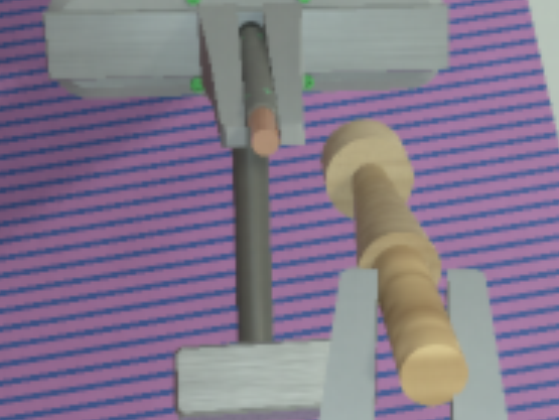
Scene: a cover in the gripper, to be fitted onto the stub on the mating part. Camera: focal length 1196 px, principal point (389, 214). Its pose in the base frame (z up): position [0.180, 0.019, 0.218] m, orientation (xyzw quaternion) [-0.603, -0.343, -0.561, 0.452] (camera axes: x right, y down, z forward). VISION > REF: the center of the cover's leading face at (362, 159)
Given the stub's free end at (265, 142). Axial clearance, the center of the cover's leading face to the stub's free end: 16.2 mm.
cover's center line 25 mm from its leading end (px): (377, 203)
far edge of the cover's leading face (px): (372, 197)
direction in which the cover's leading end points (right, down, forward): [-0.12, -0.35, 0.93]
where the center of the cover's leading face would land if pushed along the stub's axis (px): (354, 138)
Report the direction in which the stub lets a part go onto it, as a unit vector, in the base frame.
[0.03, 1.00, -0.04]
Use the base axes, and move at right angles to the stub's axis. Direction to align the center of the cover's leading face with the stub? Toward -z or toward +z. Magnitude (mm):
18.3 mm -z
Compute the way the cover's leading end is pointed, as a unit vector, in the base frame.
[0.00, 1.00, -0.03]
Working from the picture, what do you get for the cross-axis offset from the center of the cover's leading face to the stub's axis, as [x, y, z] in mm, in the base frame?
[-2.3, -0.7, -18.3]
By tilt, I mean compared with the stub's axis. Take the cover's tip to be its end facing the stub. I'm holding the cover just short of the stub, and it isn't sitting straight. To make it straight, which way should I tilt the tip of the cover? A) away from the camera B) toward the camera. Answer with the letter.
A
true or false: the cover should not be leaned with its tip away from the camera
false
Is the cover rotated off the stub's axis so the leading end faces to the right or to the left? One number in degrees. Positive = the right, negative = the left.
1
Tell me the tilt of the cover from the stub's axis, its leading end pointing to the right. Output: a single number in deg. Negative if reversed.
1
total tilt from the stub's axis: 2°
